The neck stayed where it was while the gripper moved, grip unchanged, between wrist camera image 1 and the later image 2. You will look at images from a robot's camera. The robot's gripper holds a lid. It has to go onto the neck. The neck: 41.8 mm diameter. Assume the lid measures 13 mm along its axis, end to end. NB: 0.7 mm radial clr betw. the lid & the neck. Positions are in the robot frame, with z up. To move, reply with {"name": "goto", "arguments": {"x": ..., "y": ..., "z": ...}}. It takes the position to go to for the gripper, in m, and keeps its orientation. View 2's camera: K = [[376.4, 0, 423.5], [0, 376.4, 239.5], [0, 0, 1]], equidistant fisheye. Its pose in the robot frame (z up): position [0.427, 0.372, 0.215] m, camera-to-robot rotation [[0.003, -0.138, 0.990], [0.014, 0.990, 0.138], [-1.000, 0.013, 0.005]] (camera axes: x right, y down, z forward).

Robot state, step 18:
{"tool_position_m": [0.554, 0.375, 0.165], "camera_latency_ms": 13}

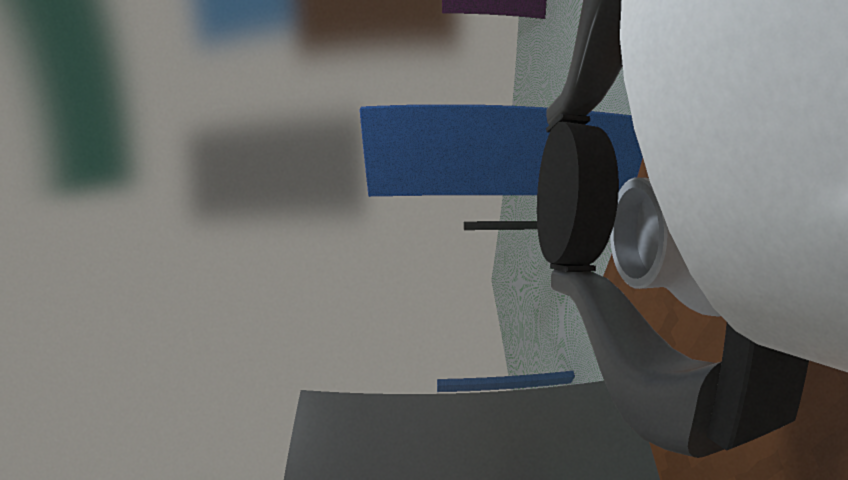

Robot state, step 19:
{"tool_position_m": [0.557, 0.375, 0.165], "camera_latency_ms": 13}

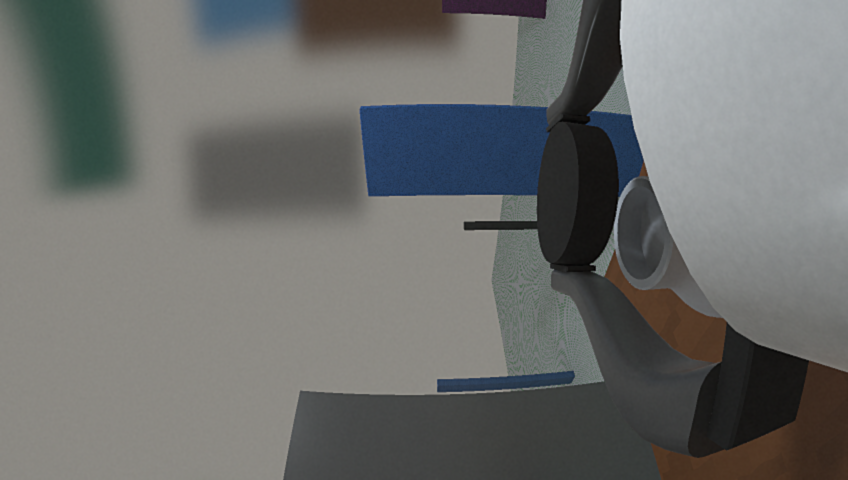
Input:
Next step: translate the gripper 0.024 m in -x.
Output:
{"name": "goto", "arguments": {"x": 0.533, "y": 0.375, "z": 0.165}}
